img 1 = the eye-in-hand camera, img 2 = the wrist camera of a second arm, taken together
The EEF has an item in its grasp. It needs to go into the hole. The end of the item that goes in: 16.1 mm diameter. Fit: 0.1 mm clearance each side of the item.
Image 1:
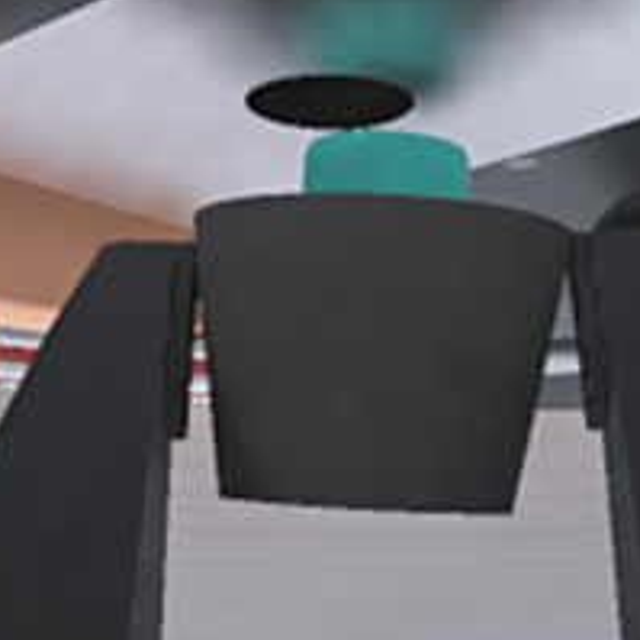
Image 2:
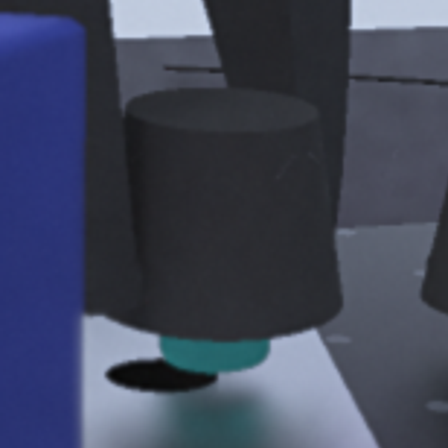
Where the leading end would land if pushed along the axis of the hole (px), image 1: [387, 121]
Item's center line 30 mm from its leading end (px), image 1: [369, 452]
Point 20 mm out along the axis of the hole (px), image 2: [164, 238]
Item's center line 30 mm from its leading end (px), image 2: [220, 148]
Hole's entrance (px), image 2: [161, 375]
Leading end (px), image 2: [214, 353]
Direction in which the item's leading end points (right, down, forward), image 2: [-0.04, 0.93, 0.36]
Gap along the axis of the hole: 3 mm
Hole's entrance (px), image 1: [329, 104]
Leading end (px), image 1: [387, 151]
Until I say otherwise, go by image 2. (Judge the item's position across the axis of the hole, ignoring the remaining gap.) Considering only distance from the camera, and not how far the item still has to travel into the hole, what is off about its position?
It is too far from the camera
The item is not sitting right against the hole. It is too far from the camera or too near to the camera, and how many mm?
Too far from the camera, by 1 mm.
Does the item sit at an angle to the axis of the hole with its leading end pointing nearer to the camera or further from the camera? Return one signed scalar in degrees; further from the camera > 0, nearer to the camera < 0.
4
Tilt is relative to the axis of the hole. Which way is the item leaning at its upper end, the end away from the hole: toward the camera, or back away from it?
Toward the camera
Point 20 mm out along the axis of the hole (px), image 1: [326, 306]
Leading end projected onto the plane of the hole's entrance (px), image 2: [214, 374]
